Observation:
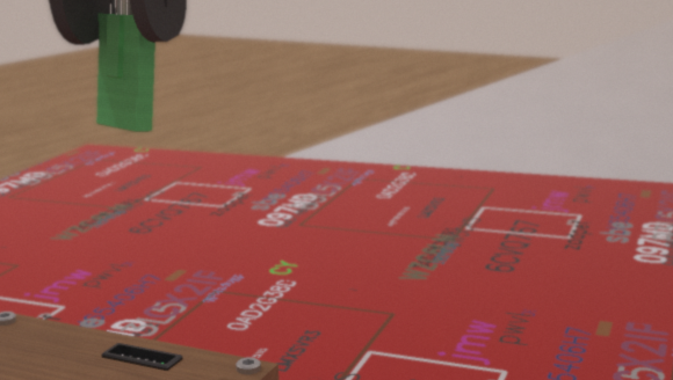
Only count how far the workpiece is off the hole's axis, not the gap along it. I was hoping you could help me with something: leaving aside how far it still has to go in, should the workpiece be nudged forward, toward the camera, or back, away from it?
forward
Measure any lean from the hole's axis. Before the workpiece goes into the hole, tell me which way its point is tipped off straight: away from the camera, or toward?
Toward
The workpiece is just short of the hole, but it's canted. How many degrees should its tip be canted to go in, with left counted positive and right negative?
-7°
